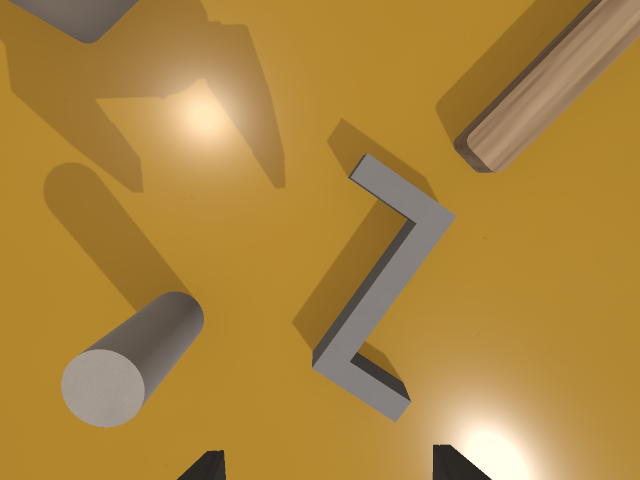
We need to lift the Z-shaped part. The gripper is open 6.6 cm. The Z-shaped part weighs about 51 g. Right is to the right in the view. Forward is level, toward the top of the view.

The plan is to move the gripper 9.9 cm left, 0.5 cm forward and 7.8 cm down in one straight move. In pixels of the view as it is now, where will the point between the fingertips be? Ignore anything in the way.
(131, 353)

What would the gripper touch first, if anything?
The plastic cylinder

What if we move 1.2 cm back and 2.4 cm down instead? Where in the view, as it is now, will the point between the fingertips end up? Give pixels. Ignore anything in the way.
(327, 455)
